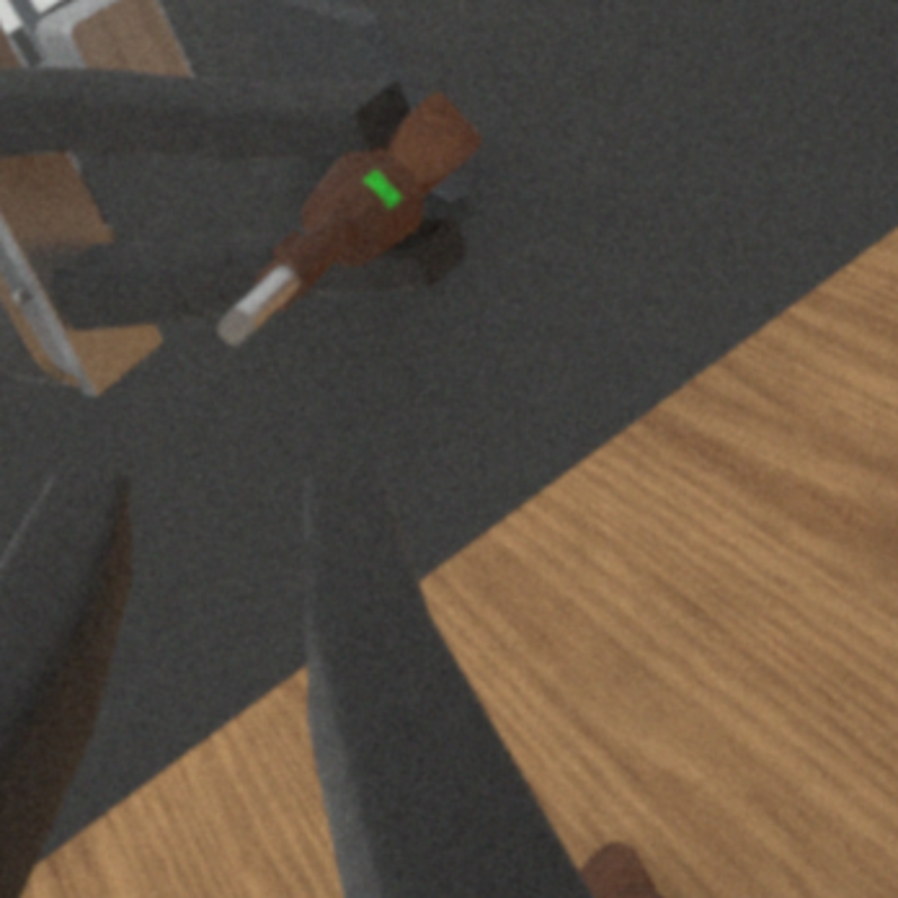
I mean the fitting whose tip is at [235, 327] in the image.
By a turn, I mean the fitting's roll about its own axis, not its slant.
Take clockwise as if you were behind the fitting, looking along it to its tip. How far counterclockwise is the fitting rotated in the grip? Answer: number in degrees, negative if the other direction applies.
-27

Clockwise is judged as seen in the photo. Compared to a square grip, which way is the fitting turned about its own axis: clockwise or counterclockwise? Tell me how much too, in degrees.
Counterclockwise, 27 degrees

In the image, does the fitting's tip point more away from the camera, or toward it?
Toward

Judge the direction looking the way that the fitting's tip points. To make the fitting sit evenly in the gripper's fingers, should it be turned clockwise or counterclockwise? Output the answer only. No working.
Counterclockwise

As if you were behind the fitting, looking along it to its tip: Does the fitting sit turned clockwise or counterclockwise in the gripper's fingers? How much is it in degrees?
Clockwise, 27 degrees
